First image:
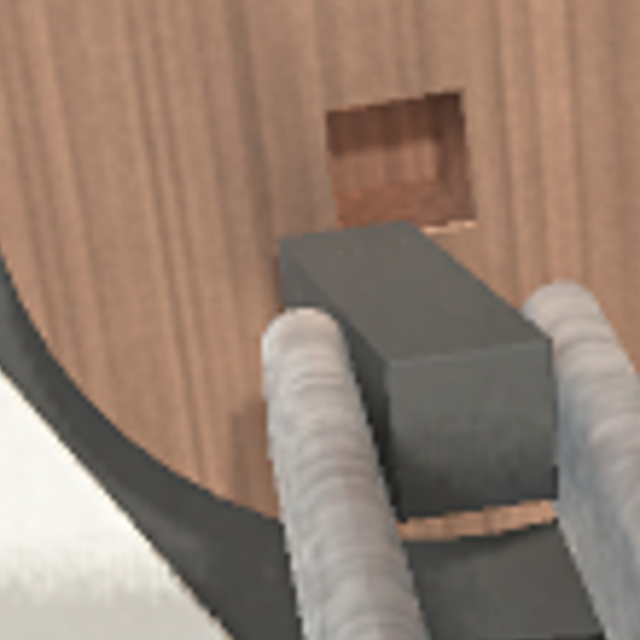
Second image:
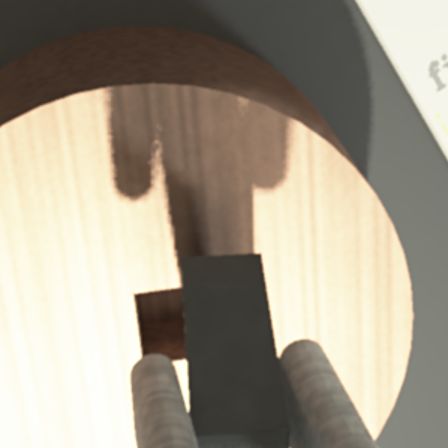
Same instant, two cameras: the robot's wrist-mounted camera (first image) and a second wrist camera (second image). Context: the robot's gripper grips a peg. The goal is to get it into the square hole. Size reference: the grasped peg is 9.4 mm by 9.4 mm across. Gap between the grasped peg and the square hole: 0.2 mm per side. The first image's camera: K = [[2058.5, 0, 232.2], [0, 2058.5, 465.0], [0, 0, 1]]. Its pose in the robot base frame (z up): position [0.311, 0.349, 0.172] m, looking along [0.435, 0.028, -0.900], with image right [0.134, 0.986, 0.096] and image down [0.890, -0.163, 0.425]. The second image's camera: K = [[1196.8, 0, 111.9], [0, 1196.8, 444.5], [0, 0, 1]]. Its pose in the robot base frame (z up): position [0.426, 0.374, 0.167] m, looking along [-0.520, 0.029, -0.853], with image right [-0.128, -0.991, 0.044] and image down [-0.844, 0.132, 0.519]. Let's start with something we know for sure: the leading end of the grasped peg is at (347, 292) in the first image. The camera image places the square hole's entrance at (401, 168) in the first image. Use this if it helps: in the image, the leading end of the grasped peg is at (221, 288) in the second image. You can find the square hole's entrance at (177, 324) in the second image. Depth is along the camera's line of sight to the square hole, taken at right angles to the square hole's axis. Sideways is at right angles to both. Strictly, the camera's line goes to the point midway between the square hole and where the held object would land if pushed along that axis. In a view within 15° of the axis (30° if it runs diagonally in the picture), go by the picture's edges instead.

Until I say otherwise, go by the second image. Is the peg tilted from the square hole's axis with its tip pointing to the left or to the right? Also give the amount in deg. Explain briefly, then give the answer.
Tip at (221, 288)
20 mm back along its center line: (231, 385)
If it were straight, that would be at (245, 365)
The difference has a component of 17.4 px to the left
At about 9.48 px/mm, that's 17.4 / 9.48 = 1.8 mm
Its rear end leans asin(1.8 / 20) = 5° that way, so its tip points to the right
So: right, 5°
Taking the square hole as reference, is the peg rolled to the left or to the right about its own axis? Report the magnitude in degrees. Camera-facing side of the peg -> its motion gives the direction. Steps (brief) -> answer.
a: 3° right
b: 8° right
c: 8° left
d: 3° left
Across its tip, its midline runs from (182, 290) to (261, 286)
Matched to the square hole, that would run from (182, 292) to (261, 284)
So it's rolled about 3° to the right
So: a
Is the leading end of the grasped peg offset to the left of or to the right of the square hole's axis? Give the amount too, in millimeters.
right, 6.3 mm
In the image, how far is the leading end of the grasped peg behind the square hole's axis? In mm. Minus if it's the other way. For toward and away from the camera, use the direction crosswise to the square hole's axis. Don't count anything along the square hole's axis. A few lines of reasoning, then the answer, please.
The second image: tip at (221, 288), square hole at (177, 324)
The first image: tip at (347, 292), square hole at (401, 168)
Let g be the gap along the axis, d the offset away from the second image's camera, and s the offset to the right in the second image
s ≈ 6.3 mm
In the second image it looks -3.1 mm out along the axis: 0.44 g + 0.9 d - 0.04 s = -3.1
In the first image it looks 5.6 mm out along the axis: 0.34 g - 0.91 d - 0.24 s = 5.6
Solving: g = 5.4 mm, d = -5.8 mm
So: -5.8
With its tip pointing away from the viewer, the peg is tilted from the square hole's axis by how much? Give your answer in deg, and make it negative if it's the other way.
-6
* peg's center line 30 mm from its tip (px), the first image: (456, 411)
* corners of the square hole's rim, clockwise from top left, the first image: (326, 113), (462, 91), (474, 222), (341, 243)
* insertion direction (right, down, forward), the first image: [-0.10, -0.43, 0.90]
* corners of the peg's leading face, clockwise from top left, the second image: (181, 256), (261, 251), (261, 319), (184, 324)
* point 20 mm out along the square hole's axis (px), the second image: (193, 401)
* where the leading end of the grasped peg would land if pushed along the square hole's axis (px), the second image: (216, 270)
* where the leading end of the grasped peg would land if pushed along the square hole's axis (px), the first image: (336, 266)
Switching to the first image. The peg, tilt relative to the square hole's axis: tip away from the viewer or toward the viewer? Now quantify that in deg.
away, 5°
